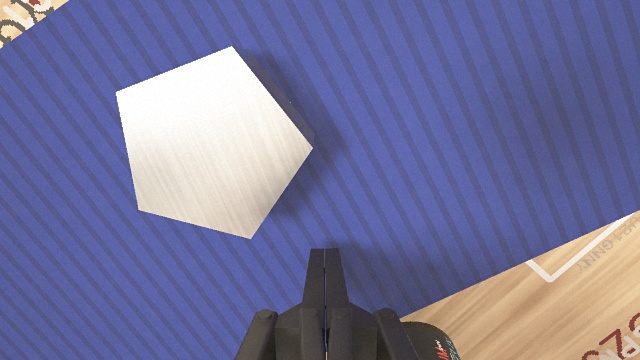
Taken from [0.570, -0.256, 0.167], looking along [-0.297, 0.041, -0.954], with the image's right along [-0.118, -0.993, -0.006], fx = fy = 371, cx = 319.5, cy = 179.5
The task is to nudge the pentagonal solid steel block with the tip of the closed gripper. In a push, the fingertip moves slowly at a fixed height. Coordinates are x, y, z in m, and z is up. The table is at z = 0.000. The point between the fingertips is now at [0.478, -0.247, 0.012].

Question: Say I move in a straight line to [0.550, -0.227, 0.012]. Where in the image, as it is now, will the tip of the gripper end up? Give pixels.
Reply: [257, 121]

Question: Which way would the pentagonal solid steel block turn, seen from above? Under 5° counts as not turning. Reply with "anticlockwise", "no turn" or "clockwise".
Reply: anticlockwise

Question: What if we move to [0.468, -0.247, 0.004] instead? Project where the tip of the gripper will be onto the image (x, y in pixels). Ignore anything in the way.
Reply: [327, 278]
